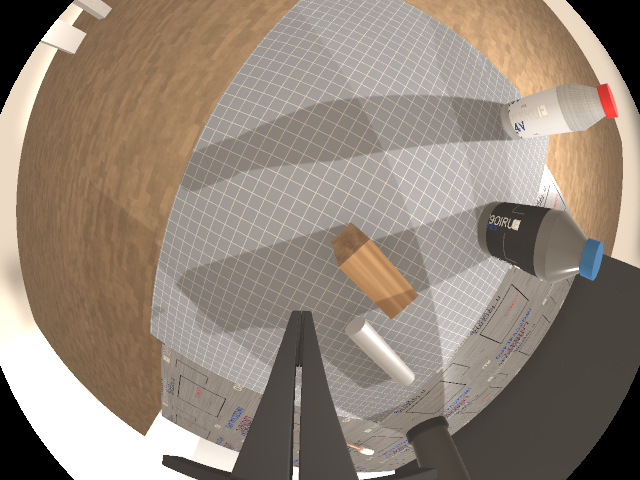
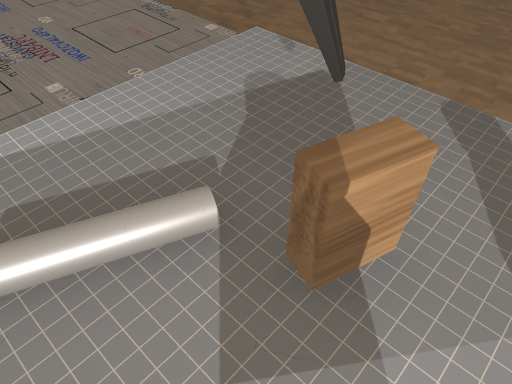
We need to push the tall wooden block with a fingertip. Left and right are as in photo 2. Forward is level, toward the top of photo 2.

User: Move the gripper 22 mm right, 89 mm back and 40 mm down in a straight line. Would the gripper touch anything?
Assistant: Yes
